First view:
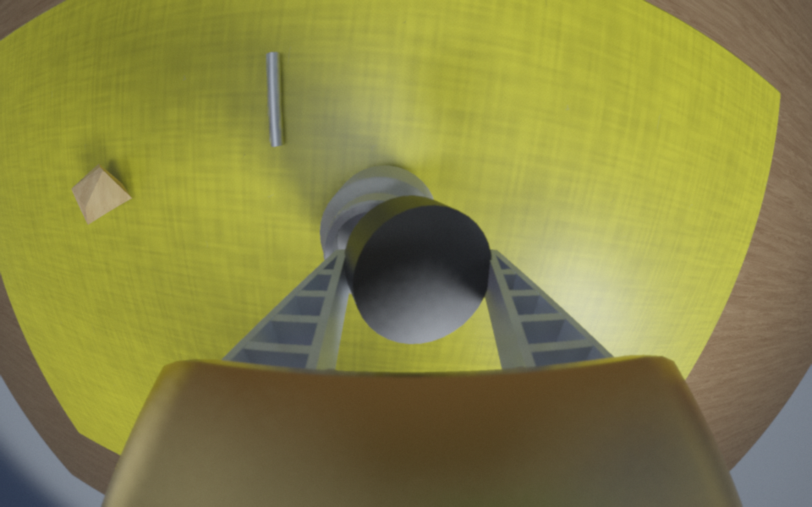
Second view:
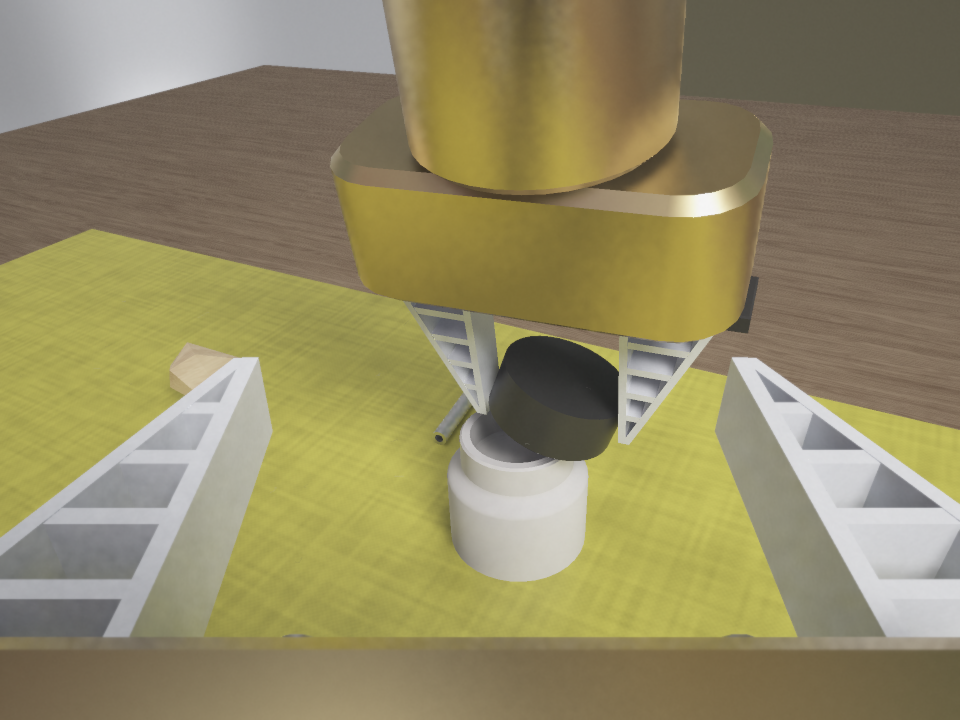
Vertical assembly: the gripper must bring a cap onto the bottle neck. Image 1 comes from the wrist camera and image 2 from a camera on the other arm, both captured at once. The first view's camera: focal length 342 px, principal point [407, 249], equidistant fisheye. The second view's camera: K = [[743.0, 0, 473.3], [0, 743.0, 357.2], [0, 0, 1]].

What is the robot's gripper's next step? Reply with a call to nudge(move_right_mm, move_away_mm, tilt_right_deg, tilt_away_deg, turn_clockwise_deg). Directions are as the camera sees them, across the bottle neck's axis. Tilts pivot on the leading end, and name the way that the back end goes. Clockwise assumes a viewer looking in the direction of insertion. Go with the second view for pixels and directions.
nudge(-12.3, 1.9, -18, 2, 0)
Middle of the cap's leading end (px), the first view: [408, 259]
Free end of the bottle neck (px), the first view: [377, 254]
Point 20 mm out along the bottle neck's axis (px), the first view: [372, 277]
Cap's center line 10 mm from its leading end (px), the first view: [417, 269]
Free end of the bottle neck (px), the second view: [516, 432]
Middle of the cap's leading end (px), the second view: [549, 416]
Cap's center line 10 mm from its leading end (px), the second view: [558, 395]
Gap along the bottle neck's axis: 9 mm
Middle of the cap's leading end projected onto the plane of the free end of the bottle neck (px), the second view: [549, 436]
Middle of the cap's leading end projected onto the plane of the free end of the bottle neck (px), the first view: [408, 249]
